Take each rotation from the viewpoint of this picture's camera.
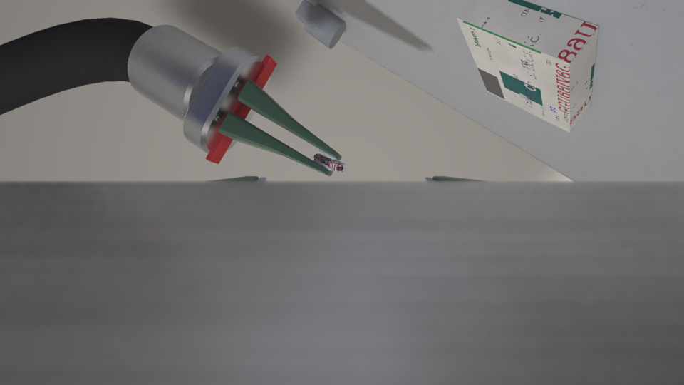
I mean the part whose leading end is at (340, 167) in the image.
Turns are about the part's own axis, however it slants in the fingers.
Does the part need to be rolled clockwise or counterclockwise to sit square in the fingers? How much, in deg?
Clockwise, 27 deg
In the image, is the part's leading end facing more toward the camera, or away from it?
Toward
